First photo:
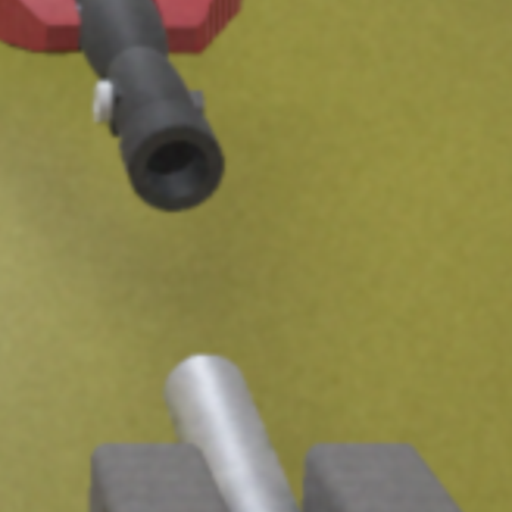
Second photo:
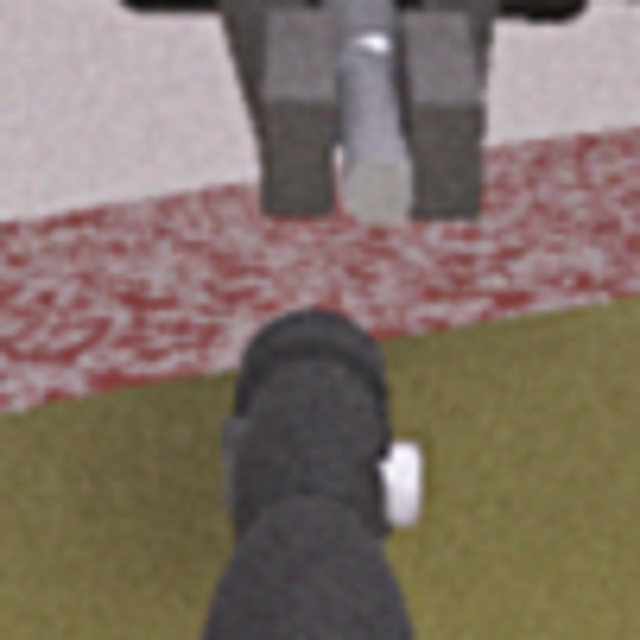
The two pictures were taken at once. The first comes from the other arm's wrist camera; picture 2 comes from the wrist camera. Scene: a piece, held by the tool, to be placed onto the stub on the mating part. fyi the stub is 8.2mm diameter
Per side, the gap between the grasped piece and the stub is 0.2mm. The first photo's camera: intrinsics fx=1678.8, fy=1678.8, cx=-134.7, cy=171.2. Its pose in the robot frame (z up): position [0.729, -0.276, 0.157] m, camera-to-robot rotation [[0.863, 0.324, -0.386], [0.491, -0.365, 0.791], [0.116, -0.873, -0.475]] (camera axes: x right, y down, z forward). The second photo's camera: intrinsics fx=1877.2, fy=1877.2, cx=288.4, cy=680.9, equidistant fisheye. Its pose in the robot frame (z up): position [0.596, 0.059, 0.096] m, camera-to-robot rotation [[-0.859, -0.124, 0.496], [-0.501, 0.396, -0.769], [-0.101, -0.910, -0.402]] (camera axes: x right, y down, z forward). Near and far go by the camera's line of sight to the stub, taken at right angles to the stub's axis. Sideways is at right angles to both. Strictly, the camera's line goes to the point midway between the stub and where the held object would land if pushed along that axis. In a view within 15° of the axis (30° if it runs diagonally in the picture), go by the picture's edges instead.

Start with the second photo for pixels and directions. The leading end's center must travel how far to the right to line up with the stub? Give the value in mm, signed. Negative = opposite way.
7.6

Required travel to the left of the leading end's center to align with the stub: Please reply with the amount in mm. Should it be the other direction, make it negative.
-7.6

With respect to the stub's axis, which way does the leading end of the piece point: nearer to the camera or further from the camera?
Further

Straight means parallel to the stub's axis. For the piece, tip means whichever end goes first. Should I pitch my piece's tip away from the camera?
No.

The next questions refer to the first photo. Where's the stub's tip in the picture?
(204, 390)

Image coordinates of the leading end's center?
(176, 169)

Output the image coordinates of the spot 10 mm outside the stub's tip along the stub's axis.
(186, 344)

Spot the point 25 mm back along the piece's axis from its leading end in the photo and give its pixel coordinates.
(149, 101)

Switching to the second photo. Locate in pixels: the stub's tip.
(378, 192)

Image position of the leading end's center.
(312, 378)

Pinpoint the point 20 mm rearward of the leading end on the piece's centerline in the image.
(310, 464)

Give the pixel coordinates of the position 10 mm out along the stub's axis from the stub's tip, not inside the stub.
(381, 216)

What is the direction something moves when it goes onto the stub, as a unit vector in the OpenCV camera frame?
[0.01, -0.51, 0.86]

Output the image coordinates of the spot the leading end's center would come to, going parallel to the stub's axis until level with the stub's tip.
(312, 192)

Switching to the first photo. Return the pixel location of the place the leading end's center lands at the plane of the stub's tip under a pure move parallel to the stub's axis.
(279, 391)
